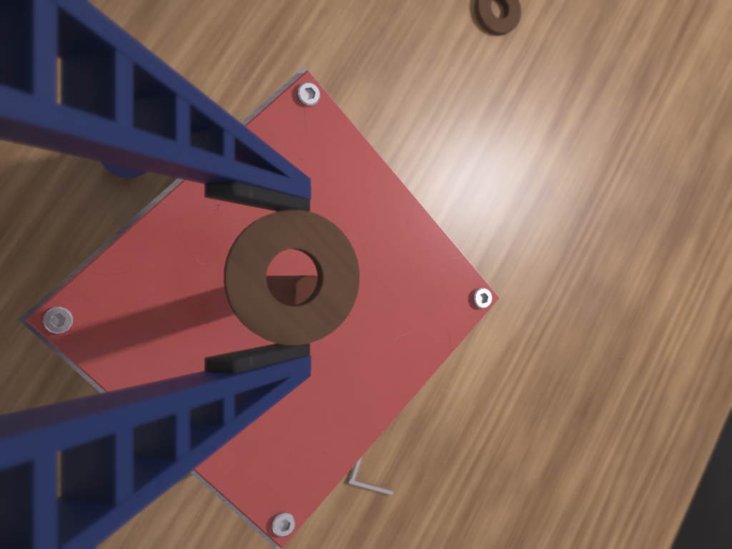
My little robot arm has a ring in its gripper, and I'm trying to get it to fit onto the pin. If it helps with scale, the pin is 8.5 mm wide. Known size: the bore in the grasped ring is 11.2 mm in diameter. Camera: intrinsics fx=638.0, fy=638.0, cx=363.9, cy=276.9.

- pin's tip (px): (312, 294)
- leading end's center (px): (290, 277)
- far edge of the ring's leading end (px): (352, 280)
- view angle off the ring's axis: 12°
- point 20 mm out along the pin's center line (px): (342, 297)
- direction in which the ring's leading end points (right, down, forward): [-0.32, -0.02, 0.95]
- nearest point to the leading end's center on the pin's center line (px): (324, 295)
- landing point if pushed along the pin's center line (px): (279, 277)
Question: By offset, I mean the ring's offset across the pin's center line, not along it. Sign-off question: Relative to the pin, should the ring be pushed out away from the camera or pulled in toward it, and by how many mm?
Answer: Out away from the camera, 7.3 mm
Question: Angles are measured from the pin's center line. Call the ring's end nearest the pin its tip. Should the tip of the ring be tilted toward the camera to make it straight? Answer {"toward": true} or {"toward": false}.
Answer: {"toward": true}
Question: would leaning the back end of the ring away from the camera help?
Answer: yes
